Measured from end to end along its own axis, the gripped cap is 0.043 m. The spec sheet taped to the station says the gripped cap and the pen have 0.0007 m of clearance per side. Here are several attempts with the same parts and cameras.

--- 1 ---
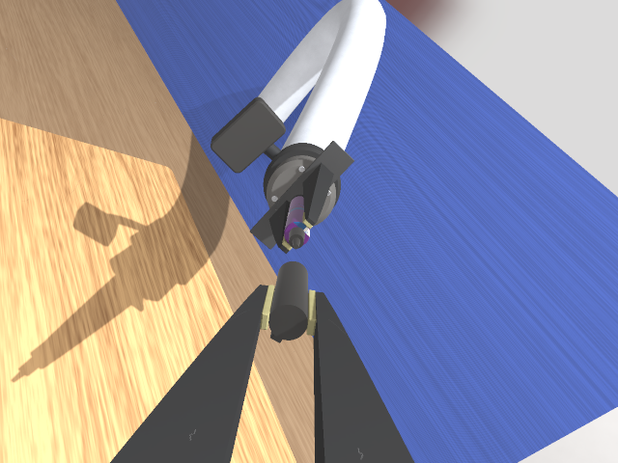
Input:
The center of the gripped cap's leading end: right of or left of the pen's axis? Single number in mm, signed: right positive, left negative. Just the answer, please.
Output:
0.0

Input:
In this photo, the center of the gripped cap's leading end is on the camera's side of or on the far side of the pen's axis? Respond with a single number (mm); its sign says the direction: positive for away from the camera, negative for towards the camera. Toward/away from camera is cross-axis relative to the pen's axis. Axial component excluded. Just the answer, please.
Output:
0.0

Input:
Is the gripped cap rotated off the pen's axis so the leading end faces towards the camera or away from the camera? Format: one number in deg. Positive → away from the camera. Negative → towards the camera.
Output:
0.0
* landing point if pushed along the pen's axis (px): (295, 246)
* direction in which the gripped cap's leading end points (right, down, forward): [0.00, -0.26, 0.97]

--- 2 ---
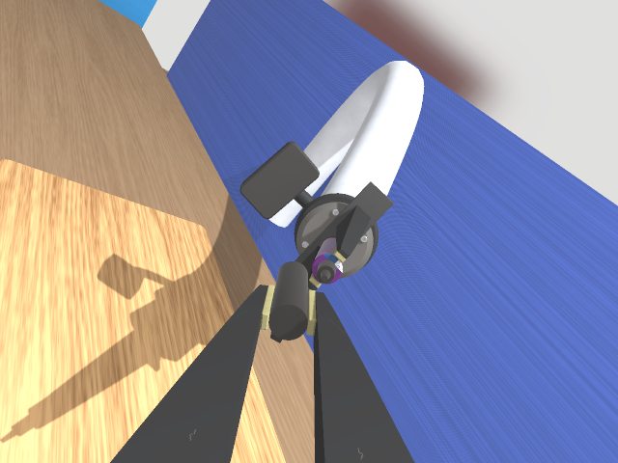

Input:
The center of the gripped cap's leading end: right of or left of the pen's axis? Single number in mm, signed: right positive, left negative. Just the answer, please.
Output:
-13.1

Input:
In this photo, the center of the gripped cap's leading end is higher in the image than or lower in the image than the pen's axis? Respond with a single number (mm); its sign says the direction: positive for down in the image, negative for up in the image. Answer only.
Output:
-1.8

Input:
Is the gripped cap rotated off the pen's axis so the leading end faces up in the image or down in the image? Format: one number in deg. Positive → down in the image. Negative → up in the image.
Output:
-10.1
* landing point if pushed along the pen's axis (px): (293, 273)
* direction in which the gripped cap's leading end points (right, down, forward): [0.00, -0.26, 0.97]

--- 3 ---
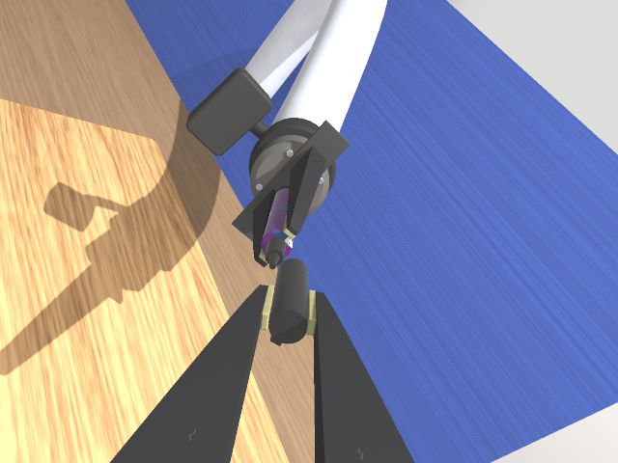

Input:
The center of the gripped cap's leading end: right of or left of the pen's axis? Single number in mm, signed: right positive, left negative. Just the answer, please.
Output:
8.7

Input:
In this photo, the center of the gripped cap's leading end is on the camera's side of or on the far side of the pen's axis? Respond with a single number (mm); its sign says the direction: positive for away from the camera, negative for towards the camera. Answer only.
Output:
1.1

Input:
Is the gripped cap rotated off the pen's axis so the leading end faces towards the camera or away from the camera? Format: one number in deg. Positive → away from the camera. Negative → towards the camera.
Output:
0.9
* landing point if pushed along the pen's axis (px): (292, 271)
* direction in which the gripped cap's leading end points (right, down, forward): [0.00, -0.32, 0.95]

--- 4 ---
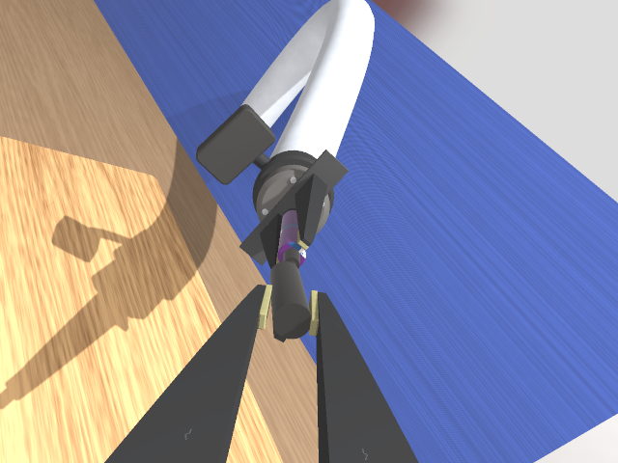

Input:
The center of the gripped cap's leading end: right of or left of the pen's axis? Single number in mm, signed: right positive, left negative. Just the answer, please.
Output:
-2.9

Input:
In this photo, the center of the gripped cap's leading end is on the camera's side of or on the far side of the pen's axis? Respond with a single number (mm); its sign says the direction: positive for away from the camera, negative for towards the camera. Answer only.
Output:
-5.6

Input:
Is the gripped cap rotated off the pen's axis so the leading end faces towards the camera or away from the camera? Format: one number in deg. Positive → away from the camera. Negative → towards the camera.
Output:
0.6
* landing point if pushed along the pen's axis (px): (285, 260)
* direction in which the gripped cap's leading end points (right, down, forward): [-0.11, -0.25, 0.96]

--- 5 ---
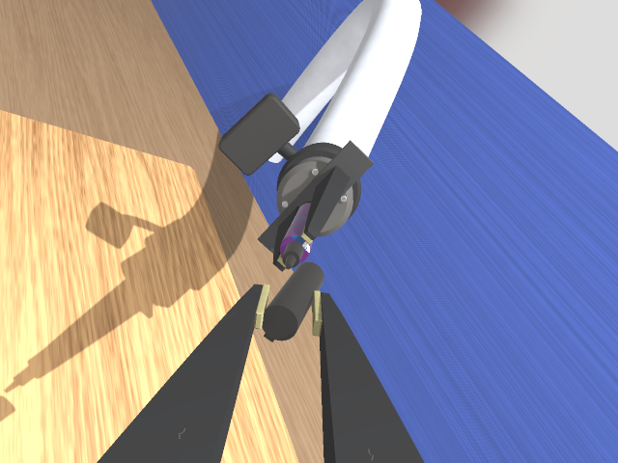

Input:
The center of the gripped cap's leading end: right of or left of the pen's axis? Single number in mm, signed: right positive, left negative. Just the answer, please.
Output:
9.9

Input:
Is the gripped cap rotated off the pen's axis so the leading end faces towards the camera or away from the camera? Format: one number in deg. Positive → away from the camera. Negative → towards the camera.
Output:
-2.7
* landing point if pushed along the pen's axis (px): (310, 270)
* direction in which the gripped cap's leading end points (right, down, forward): [0.23, -0.26, 0.94]

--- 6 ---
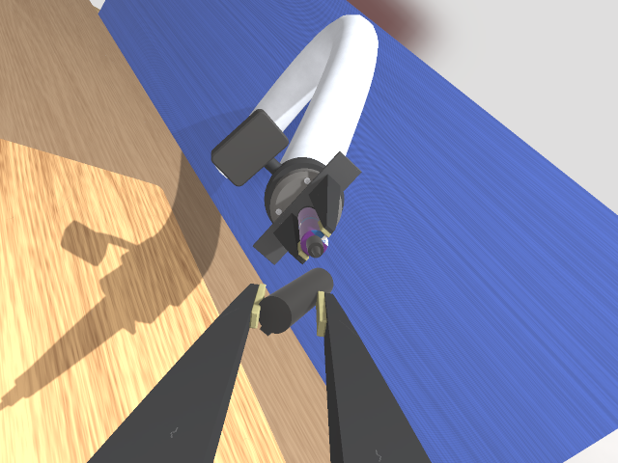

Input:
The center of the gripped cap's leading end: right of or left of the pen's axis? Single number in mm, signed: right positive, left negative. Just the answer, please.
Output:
-1.6

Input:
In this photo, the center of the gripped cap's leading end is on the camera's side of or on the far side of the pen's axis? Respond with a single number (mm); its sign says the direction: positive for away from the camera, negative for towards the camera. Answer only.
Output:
4.3

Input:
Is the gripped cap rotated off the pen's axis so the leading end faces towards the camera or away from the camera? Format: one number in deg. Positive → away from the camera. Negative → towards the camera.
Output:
8.4
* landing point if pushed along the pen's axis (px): (315, 264)
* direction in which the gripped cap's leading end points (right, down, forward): [0.36, -0.14, 0.92]
